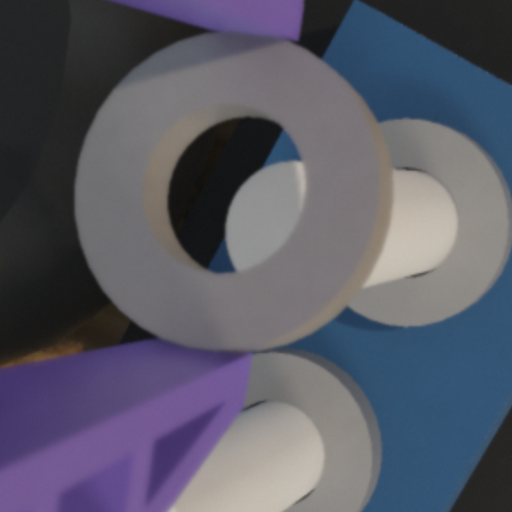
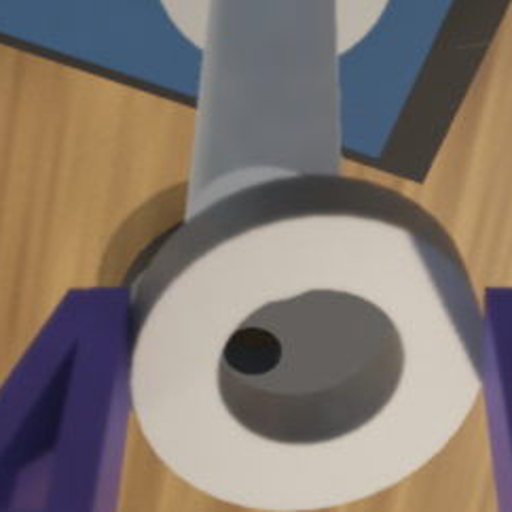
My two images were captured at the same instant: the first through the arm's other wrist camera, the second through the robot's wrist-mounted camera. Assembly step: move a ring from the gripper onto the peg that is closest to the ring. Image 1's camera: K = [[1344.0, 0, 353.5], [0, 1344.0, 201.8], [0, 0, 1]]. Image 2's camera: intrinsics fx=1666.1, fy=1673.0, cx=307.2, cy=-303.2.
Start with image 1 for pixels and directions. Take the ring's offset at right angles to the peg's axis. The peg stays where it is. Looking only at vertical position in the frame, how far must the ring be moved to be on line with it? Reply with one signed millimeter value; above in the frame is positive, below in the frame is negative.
-3 mm
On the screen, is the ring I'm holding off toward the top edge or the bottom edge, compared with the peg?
top
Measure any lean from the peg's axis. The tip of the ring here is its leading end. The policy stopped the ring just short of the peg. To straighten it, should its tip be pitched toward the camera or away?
Its tip should be pitched toward the camera.
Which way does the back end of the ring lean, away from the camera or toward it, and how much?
Toward the camera, 2 degrees.
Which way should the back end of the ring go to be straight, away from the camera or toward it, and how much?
Away from the camera, 2 degrees.
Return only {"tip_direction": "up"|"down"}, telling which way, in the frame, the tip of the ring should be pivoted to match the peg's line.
{"tip_direction": "up"}
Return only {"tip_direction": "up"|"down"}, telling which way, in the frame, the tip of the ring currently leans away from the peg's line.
{"tip_direction": "down"}
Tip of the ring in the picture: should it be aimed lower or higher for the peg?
higher
